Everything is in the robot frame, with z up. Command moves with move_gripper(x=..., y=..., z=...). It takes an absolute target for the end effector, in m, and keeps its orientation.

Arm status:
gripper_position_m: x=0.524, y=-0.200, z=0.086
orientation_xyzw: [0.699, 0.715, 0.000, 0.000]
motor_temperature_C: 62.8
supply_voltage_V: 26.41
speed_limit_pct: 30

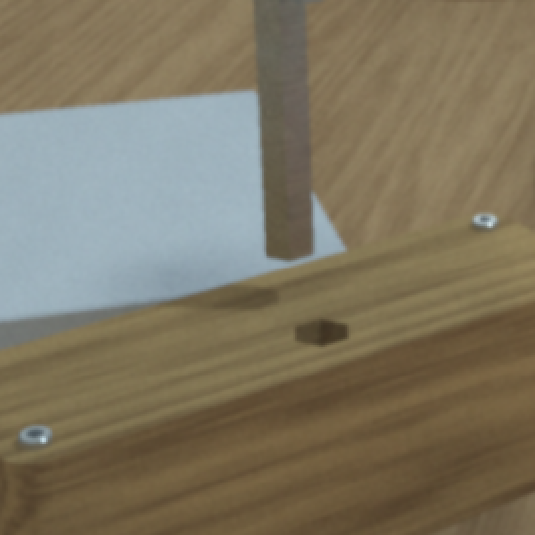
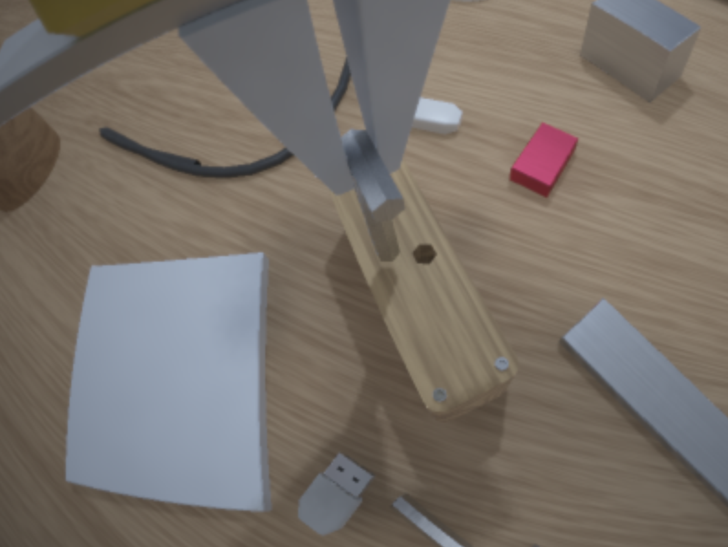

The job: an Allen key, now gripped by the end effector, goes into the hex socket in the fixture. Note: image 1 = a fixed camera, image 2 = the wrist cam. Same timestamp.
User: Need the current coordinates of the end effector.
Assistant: x=0.524, y=-0.200, z=0.086
